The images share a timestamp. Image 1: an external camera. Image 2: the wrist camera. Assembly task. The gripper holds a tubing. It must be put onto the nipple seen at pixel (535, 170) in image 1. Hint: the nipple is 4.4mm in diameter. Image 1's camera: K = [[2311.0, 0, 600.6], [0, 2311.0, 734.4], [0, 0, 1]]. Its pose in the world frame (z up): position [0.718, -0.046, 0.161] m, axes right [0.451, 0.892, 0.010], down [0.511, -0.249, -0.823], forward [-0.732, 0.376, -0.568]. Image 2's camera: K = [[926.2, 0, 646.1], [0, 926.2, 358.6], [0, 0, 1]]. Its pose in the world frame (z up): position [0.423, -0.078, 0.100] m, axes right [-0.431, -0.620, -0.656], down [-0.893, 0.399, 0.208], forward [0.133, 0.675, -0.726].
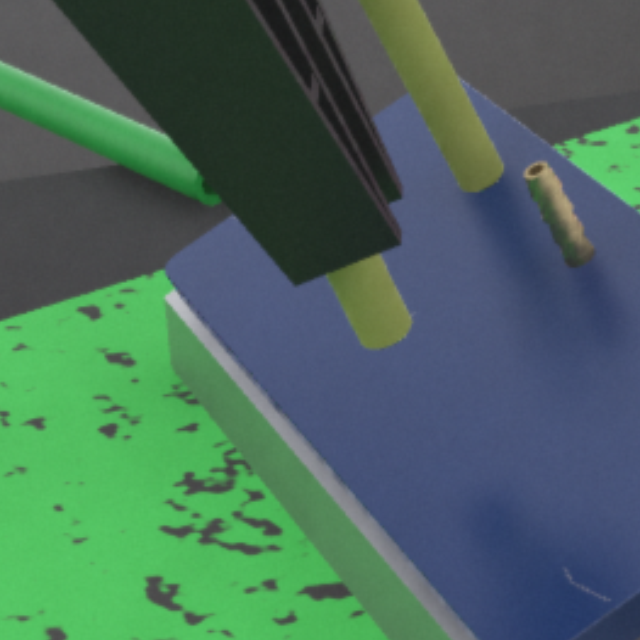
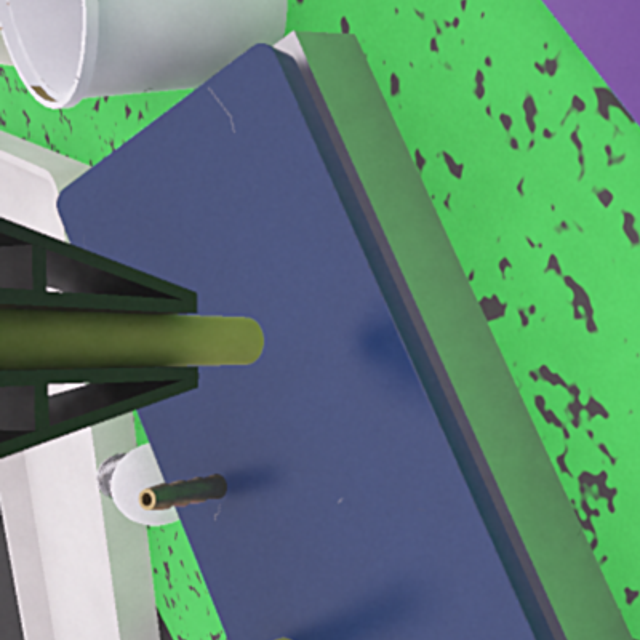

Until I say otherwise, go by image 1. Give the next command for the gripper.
Swing the tubing's tail end 3.9° left, pivoting on its leading end. Shift the tubing 26.6 mm right and 18.0 mm farther from the camera. Then slide it straight on.

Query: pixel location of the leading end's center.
(386, 332)

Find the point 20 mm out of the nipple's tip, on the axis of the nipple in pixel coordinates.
(470, 42)

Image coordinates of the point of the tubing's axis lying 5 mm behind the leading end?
(371, 301)

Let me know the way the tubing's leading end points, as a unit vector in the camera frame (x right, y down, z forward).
[0.32, 0.65, 0.69]

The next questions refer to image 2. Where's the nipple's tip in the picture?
(146, 499)

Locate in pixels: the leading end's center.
(247, 340)

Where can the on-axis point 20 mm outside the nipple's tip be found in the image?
(25, 522)

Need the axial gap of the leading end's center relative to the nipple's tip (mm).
1.0 mm

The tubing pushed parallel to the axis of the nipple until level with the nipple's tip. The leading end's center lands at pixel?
(251, 341)

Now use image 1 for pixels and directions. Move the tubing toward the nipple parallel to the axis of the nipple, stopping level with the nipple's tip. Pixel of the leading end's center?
(390, 338)
